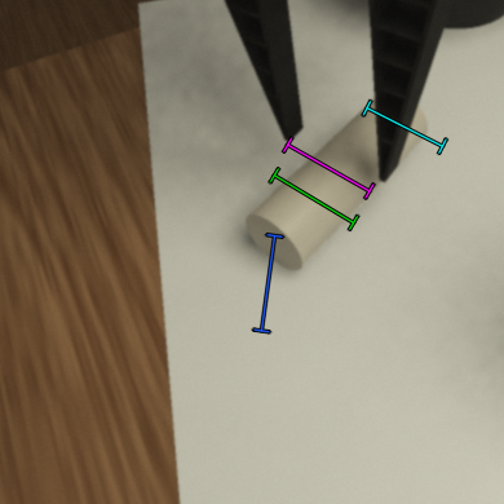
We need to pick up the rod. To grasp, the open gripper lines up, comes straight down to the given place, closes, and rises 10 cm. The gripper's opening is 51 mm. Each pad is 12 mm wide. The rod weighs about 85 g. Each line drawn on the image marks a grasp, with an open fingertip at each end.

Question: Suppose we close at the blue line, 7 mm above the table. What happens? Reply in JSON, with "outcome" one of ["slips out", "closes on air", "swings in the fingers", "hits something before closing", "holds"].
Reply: {"outcome": "hits something before closing"}
